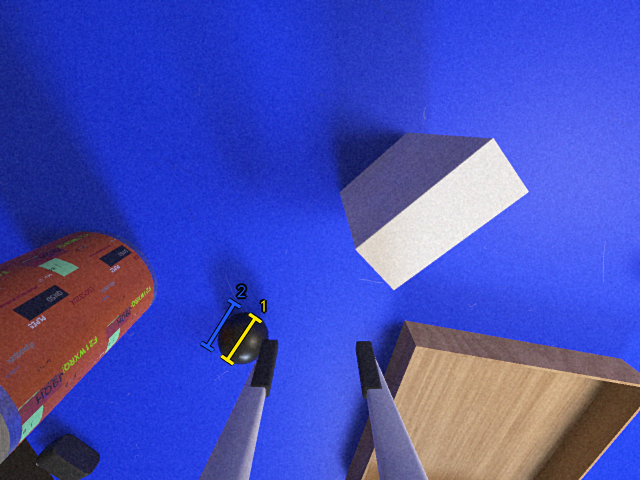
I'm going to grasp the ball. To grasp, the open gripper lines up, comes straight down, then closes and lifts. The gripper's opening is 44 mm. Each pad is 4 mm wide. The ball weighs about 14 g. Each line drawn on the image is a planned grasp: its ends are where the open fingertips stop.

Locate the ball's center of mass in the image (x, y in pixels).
(243, 337)
